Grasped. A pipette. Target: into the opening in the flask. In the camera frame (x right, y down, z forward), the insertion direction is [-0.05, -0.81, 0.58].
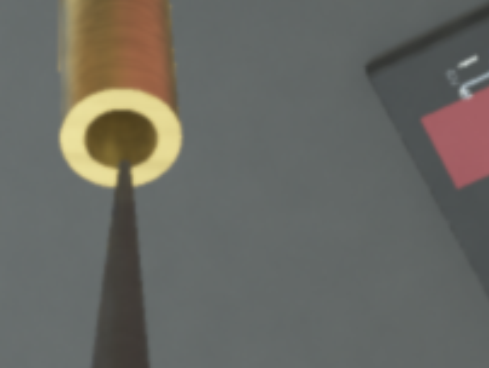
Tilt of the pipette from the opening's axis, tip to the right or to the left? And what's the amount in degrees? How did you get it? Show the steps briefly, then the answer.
Tip at (124, 166)
30 mm back along its center line: (121, 329)
If it were straight, that would be at (134, 355)
The difference has a component of 11.6 px to the left
At about 9.65 px/mm, that's 11.6 / 9.65 = 1.2 mm
Its back end leans asin(1.2 / 30) = 2° that way, so its tip points to the right
=> Right, 2°

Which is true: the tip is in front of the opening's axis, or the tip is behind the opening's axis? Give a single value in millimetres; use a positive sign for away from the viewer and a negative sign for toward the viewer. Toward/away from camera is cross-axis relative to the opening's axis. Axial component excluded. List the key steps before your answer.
Tip at (124, 166), opening at (121, 139)
Gap along the axis ≈ 7.8 mm
Pushed straight in, it lands at (122, 122)
Its miss has a component of 17.0 px toward the viewer
Scale that way ≈ 6.85 px/mm
Offset = 17.0 / 6.85 = 2.5 mm
=> -2.5

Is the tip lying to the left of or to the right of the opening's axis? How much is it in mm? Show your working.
Tip at (124, 166), opening at (121, 139)
Gap along the axis ≈ 7.8 mm
Pushed straight in, it lands at (122, 122)
Its miss has a component of 2.4 px to the right
Scale that way ≈ 8.38 px/mm
Offset = 2.4 / 8.38 = 0.3 mm
=> Right, 0.3 mm

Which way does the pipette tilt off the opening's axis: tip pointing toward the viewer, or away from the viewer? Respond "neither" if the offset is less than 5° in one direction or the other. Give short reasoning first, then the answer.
Tip at (124, 166)
30 mm back along its center line: (121, 329)
If it were straight, that would be at (134, 355)
The difference has a component of 24.9 px toward the viewer
At about 6.81 px/mm, that's 24.9 / 6.81 = 3.7 mm
Its back end leans asin(3.7 / 30) = 7° that way, so its tip points away from the viewer
=> Away
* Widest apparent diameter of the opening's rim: 75 px
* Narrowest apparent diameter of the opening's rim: 61 px
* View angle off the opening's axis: 39°
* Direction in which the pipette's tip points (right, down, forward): [-0.01, -0.74, 0.67]
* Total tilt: 7°
